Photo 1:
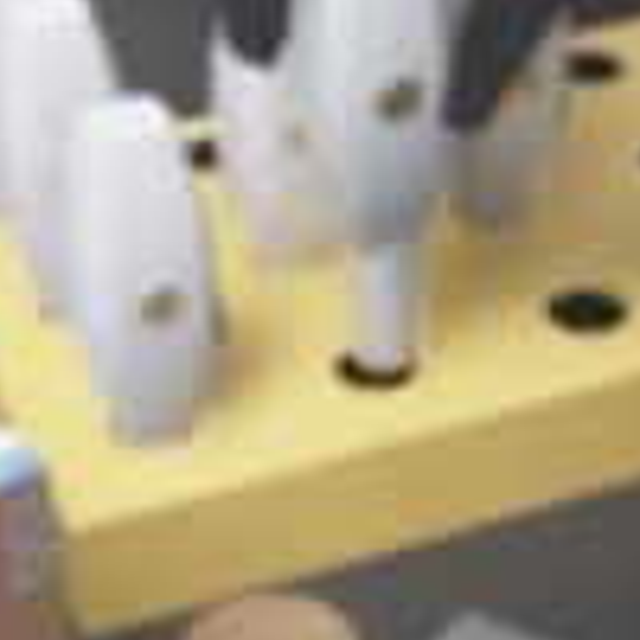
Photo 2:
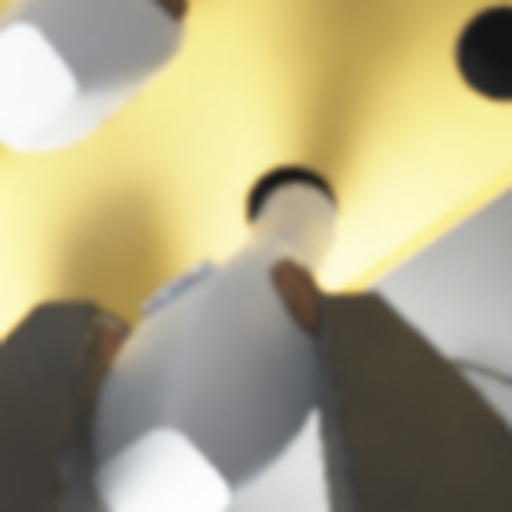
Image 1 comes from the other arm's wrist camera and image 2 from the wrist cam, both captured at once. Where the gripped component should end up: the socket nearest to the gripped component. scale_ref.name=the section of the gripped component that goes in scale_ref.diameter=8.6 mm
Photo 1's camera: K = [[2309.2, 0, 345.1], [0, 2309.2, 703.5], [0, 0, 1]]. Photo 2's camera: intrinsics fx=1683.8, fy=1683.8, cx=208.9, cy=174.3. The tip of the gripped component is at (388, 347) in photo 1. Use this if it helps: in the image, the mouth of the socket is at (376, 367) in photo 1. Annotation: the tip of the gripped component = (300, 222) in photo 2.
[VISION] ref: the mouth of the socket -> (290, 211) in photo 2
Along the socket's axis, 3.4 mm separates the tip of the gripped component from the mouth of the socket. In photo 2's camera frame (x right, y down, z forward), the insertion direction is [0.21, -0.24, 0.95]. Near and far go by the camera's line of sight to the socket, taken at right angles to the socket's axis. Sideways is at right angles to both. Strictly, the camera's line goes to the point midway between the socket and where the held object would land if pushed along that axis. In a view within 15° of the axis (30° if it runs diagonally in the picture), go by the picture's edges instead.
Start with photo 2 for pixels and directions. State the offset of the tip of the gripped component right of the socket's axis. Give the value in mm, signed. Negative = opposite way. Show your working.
Tip at (300, 222), socket at (290, 211)
Gap along the axis ≈ 3.4 mm
Pushed straight in, it lands at (305, 214)
Its miss has a component of 14.5 px right
Scale that way ≈ 9.33 px/mm
Offset = 14.5 / 9.33 = 1.6 mm
=> 1.6
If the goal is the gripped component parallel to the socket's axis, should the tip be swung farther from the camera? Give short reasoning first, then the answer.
If it were straight, the gripped component would be seen about 18° from end-on
It's seen about 23° from end-on
Its back end leans 23 - 18 = 5° farther from the camera, so its tip points closer to the camera
=> yes
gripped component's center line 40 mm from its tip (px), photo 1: (371, 51)
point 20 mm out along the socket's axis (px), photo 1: (375, 222)
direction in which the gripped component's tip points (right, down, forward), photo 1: [0.06, 0.67, 0.74]
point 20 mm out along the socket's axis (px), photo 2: (256, 265)
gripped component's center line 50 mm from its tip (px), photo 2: (182, 445)
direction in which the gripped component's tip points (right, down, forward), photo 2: [0.24, -0.32, 0.92]
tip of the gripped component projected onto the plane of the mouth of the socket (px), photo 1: (388, 371)
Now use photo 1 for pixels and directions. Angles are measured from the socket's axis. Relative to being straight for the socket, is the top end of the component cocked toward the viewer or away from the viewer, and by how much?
Toward the viewer, 4°
